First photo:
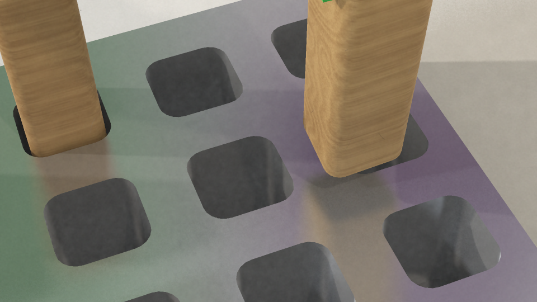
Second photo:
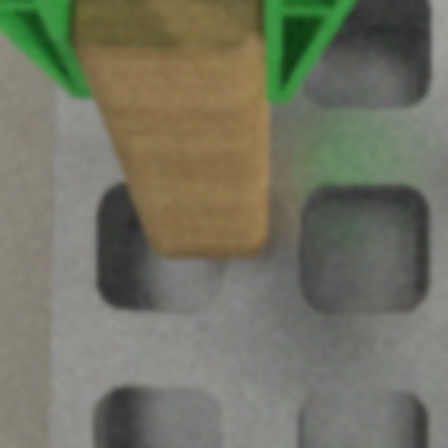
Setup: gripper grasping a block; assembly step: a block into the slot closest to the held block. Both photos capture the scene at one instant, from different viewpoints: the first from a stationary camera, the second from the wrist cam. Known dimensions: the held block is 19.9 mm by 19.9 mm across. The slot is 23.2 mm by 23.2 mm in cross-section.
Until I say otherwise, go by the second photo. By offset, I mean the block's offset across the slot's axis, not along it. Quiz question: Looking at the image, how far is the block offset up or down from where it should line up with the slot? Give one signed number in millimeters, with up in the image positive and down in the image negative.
+6.8 mm
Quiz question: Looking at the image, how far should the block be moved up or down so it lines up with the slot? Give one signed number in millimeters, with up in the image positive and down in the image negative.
-6.8 mm
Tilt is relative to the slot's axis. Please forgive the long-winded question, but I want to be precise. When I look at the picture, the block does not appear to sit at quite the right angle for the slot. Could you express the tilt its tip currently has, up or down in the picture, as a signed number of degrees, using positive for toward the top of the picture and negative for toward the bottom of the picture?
-12°
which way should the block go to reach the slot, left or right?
left
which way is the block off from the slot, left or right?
right
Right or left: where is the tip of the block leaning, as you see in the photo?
left
